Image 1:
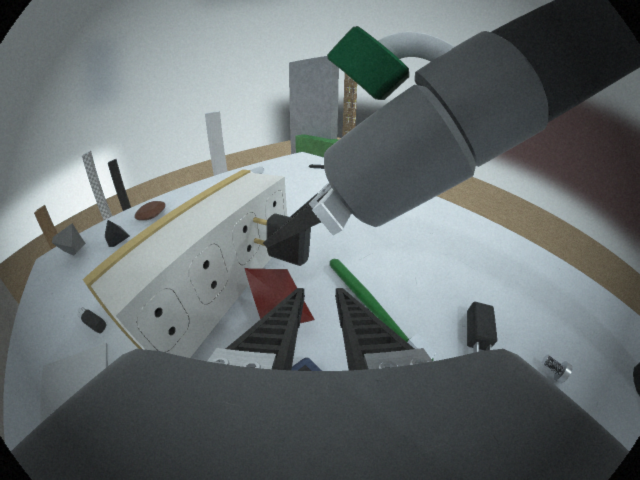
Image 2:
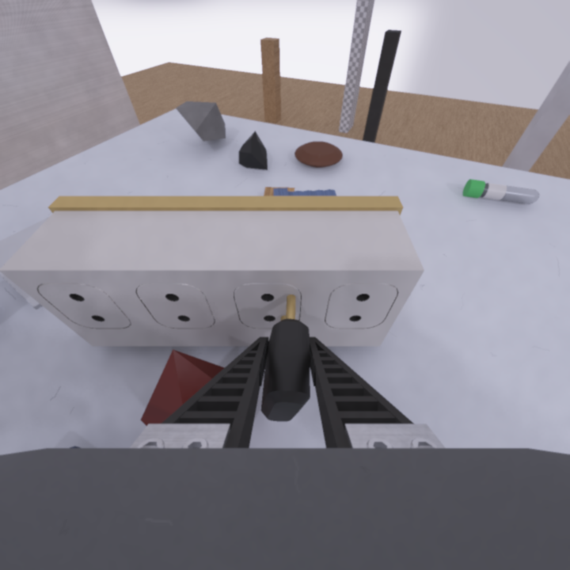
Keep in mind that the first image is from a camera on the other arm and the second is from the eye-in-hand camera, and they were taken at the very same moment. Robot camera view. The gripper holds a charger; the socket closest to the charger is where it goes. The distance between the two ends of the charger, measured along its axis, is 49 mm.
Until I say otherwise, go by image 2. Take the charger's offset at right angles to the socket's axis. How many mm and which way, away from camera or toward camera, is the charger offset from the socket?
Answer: 3.2 mm toward the camera.
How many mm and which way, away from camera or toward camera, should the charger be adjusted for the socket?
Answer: 3.2 mm away from the camera.
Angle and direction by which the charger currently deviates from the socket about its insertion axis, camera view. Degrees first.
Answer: 10° clockwise
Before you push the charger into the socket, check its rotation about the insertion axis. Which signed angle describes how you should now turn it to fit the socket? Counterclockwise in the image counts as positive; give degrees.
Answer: +10°
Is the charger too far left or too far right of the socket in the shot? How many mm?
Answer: Right, 9.8 mm
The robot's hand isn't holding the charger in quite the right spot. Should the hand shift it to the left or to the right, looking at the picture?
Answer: It should shift it to the left.
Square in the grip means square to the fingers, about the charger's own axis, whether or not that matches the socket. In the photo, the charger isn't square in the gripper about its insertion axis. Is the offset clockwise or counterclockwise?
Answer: Clockwise
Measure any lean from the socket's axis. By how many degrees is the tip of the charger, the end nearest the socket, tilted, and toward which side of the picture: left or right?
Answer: 2° to the right
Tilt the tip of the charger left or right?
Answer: Left
